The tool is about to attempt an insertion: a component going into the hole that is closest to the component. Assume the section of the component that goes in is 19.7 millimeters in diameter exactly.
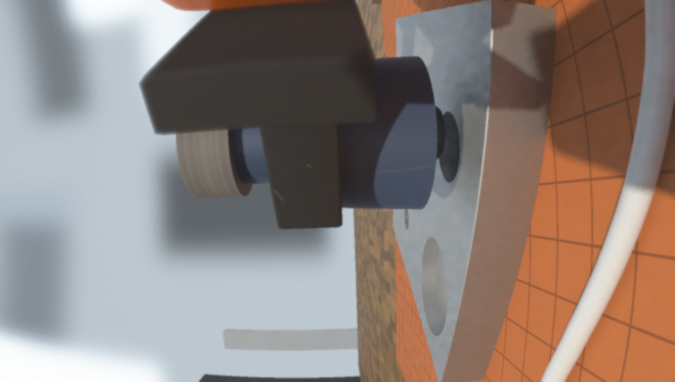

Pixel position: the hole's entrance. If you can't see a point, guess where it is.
(448, 146)
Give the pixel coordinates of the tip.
(437, 132)
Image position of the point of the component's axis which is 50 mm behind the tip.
(260, 138)
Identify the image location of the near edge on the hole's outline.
(459, 147)
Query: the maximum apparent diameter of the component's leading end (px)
50 px
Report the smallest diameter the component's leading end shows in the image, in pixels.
14 px
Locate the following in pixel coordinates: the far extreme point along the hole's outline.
(438, 146)
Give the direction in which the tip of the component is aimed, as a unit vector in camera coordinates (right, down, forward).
[1.00, -0.04, 0.01]
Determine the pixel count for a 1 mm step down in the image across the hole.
3.4
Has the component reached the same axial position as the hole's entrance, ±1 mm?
No
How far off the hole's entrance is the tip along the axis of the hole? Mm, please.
4 mm
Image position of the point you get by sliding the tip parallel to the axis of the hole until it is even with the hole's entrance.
(451, 132)
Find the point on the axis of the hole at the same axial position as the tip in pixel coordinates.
(435, 147)
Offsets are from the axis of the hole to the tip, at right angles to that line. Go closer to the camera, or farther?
Farther.
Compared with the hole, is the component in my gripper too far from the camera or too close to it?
It's too close to the camera.
